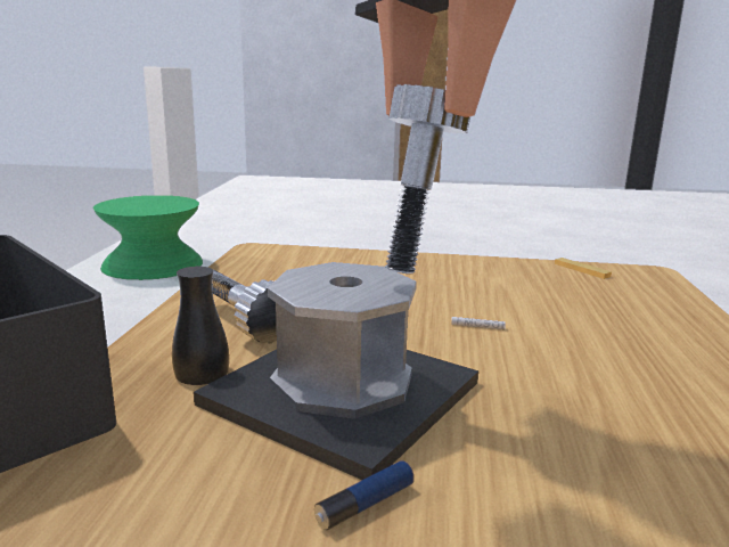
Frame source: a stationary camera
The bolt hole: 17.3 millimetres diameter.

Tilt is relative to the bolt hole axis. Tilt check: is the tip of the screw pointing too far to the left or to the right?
left
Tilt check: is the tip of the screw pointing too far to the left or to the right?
left
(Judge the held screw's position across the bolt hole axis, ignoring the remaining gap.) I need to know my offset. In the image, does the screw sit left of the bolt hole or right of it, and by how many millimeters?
Right of it, 27 mm
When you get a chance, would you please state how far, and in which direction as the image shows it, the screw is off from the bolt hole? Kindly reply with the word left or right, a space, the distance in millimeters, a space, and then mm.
right 27 mm
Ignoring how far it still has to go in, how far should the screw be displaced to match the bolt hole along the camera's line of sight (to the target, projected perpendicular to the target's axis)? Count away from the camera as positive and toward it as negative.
+6 mm
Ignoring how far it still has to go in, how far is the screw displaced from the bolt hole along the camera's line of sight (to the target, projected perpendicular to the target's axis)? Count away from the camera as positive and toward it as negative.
-6 mm
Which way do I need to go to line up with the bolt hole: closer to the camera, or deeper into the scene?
Deeper into the scene.
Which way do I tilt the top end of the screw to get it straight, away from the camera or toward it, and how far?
Toward the camera, 9 degrees
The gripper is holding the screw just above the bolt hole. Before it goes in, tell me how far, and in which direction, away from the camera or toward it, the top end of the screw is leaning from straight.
9 degrees, away from the camera
